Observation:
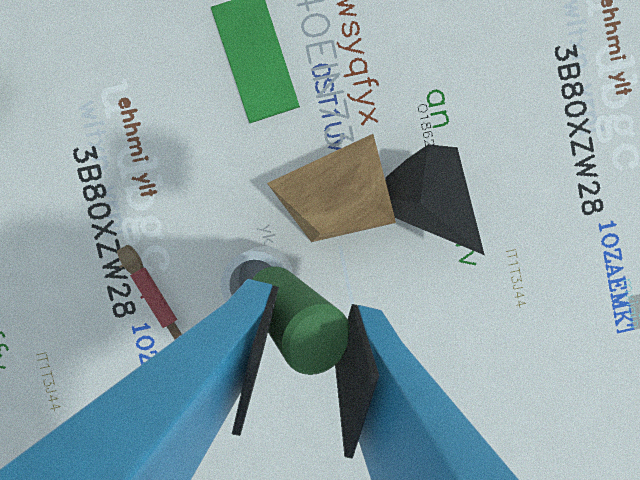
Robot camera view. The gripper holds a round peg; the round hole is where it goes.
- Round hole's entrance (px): (254, 284)
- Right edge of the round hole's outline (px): (280, 284)
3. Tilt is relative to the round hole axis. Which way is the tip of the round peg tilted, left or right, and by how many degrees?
Left, 21 degrees
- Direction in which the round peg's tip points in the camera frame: [-0.38, -0.15, 0.91]
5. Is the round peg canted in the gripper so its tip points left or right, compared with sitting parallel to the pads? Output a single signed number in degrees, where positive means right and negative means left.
-20
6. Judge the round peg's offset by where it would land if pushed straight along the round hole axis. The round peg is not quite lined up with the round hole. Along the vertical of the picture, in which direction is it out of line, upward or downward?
Downward
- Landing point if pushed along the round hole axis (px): (273, 287)
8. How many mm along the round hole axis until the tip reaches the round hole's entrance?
Unclear when looking along the axis: probably 0 to 12 mm. A look from the side would help.
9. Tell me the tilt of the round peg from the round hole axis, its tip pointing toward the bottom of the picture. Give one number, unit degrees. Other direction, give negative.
-6
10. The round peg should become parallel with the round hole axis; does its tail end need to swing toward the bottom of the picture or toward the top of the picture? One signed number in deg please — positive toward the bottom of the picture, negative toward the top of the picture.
-6
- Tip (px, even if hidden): (272, 290)
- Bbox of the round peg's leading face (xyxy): [251, 269, 292, 310]
